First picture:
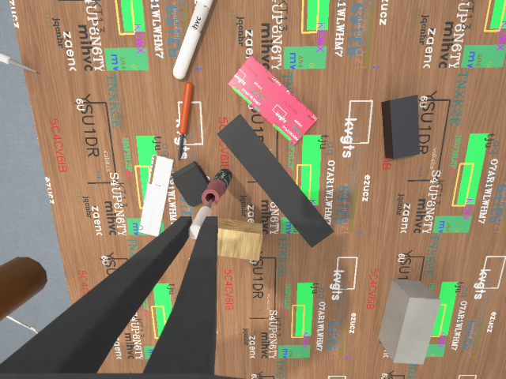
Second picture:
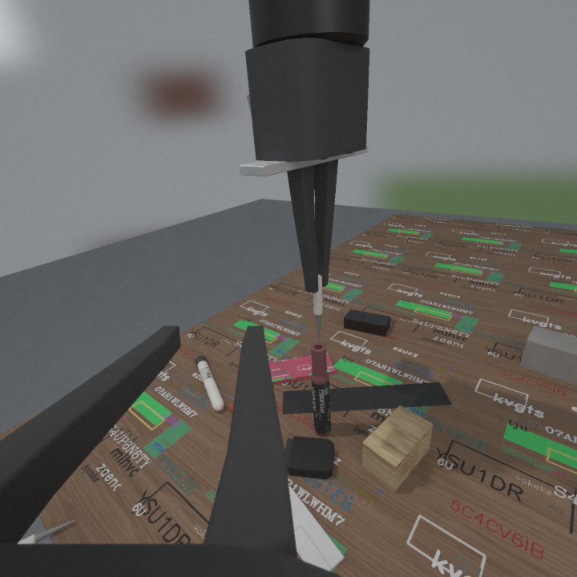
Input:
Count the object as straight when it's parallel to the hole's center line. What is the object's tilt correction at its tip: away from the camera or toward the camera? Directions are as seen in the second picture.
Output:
The tip needs 2° away from the camera.
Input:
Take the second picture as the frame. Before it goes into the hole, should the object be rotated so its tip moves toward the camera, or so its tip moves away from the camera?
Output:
It should be rotated so its tip moves away from the camera.
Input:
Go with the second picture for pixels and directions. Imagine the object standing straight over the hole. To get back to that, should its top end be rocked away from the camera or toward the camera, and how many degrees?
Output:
Toward the camera, 2 degrees.
